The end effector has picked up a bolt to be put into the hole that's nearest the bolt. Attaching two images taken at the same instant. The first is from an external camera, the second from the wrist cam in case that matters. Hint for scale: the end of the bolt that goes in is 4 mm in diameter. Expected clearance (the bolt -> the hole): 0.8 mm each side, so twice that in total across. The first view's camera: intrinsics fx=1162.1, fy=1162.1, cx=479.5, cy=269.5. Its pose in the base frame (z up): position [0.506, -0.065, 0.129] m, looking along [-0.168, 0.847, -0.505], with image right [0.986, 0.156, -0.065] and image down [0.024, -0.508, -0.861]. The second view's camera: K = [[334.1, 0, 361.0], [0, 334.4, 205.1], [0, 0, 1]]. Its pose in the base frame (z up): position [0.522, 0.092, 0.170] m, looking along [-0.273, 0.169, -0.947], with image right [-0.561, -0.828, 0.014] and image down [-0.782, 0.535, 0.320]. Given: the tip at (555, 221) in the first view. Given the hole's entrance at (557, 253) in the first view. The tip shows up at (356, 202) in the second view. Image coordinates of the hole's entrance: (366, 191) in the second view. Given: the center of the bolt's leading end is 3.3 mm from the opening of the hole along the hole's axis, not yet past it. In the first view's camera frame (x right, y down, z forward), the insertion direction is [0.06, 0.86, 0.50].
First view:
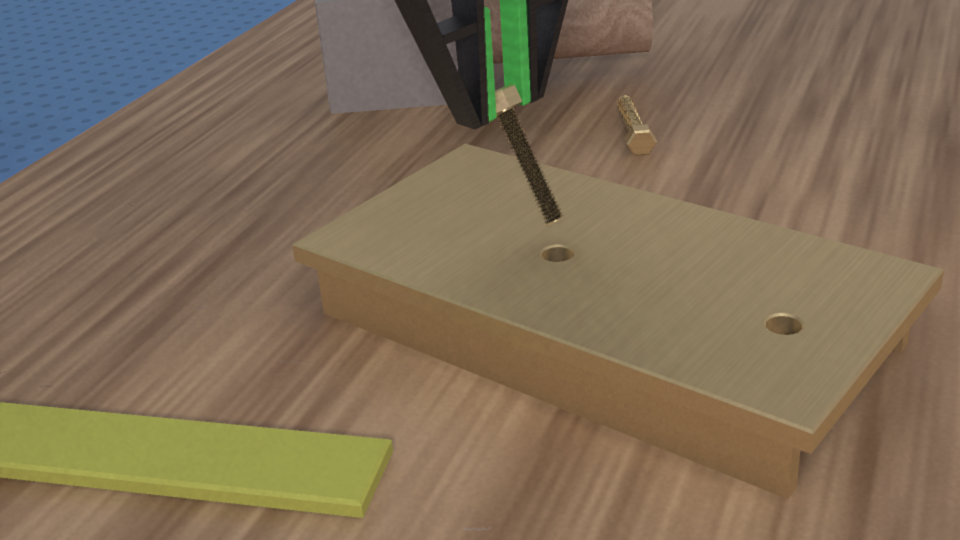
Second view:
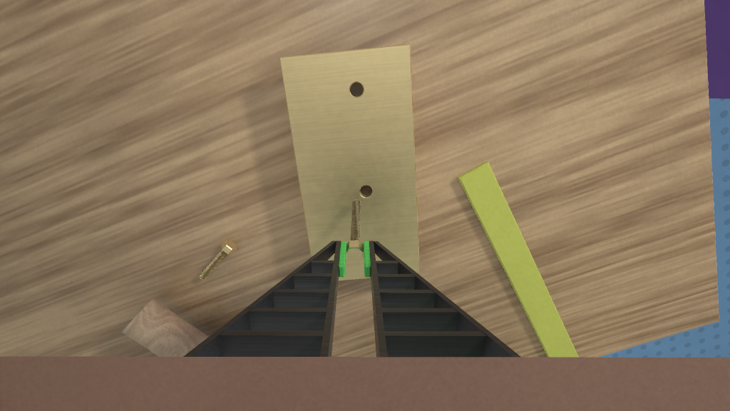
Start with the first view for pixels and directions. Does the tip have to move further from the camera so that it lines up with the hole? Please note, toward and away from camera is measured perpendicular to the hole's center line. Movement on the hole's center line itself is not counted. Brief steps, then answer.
The first view: tip at (555, 221), hole at (557, 253)
The second view: tip at (356, 202), hole at (366, 191)
Let g be the gap along the axis, d the offset away from the first view's camera, and s the offset to the right in the first view
s ≈ -0.1 mm
In the first view it looks 5.7 mm out along the axis: 0.87 g + 0.5 d = 5.7
In the second view it looks -4.6 mm across the axis (right is positive): -0.82 d - 0.58 s = -4.6
Solving: g = 3.3 mm, d = 5.7 mm
So: No

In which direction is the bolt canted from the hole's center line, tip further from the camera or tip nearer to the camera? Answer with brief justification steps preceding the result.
If it were straight, the bolt would be seen about 62° from end-on
It's seen about 86° from end-on
Its back end leans 86 - 62 = 24° further from the camera, so its tip points nearer to the camera
So: Nearer
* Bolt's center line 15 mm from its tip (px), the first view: (520, 145)
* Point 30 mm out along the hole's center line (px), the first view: (551, 93)
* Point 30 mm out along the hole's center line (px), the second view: (368, 215)
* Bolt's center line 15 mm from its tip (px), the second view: (355, 230)
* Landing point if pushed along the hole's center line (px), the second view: (356, 199)
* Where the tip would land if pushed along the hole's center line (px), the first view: (556, 237)

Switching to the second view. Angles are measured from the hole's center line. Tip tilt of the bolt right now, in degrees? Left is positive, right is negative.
-3°

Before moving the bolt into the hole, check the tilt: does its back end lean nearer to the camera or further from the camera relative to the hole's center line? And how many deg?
32° further

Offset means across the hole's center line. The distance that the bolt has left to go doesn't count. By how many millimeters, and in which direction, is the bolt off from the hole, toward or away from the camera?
3.7 mm away from the camera
